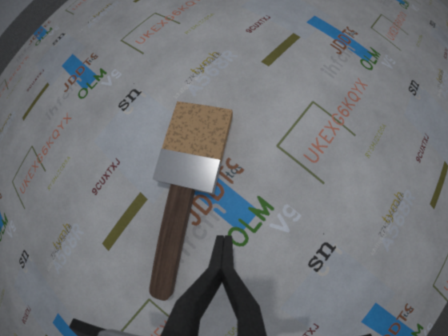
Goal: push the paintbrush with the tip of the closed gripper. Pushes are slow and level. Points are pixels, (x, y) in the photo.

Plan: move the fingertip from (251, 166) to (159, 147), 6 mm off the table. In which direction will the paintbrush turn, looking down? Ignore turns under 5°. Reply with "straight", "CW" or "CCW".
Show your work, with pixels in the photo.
In the photo, it goes mostly left.
The center of mass is at (184, 181).
The push's line passes above the center of mass.
Pushing left, above the center of mass, turns it counterclockwise.
Answer: CCW
